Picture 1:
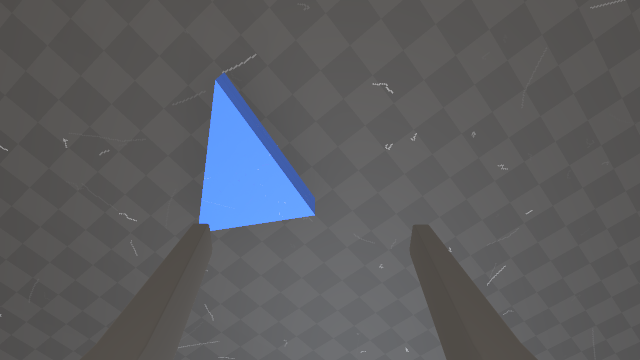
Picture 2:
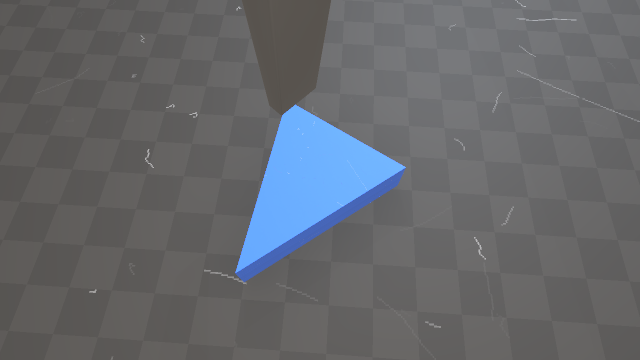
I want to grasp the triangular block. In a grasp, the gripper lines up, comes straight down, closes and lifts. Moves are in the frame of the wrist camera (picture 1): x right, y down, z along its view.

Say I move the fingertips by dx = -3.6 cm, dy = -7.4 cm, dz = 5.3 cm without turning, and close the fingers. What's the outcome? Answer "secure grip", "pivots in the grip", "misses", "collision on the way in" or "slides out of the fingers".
secure grip

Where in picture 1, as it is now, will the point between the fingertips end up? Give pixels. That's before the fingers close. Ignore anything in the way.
(243, 76)

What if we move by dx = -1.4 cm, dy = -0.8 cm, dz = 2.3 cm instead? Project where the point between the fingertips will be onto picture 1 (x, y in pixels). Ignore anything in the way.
(281, 211)

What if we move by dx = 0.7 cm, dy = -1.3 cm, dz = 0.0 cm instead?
(331, 201)

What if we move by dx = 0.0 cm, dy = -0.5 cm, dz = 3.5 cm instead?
(313, 216)

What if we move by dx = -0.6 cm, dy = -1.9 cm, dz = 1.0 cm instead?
(296, 185)

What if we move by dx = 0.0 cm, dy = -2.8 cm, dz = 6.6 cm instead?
(314, 167)

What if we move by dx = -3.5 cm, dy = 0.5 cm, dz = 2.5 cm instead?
(231, 240)
